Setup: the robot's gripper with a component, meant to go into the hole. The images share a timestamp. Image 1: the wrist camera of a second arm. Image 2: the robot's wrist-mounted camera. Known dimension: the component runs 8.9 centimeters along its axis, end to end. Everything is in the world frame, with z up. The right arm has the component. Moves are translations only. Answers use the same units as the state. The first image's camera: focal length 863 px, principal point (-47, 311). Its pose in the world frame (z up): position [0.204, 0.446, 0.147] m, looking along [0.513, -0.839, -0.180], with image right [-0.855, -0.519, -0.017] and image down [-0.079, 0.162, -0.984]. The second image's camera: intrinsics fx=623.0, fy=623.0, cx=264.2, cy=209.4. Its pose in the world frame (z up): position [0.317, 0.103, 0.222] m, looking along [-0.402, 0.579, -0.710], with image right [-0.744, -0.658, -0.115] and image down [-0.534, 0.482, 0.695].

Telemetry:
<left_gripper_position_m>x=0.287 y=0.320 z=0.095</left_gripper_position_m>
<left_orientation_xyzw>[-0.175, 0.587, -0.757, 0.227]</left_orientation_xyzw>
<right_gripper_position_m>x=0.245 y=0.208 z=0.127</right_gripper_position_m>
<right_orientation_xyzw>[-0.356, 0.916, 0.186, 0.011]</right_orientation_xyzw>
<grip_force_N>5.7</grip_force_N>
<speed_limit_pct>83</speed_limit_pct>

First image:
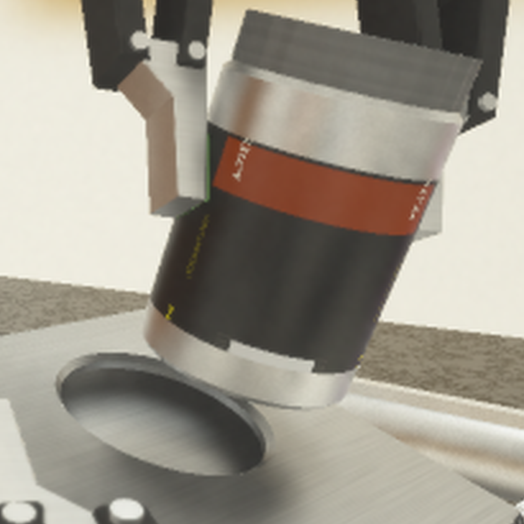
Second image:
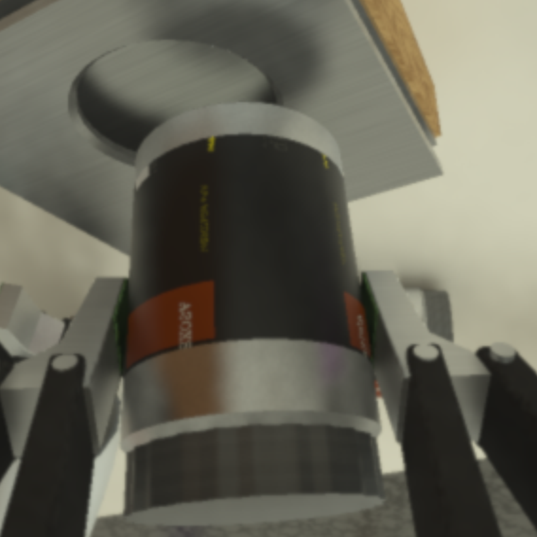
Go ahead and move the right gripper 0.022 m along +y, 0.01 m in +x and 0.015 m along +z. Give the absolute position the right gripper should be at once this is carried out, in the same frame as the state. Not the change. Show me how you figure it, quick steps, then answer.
Now at x=0.245 y=0.208 z=0.127
Move by x=0.010 y=0.022 z=0.015
x: 0.245 + 0.010 = 0.255
y: 0.208 + 0.022 = 0.230
z: 0.127 + 0.015 = 0.142
Answer: x=0.255 y=0.230 z=0.142
